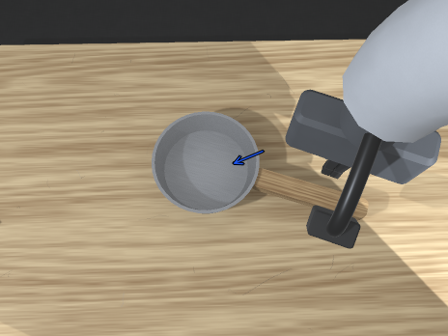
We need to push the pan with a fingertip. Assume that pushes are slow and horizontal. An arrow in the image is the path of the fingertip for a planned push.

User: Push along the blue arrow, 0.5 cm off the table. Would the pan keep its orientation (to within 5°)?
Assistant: Yes
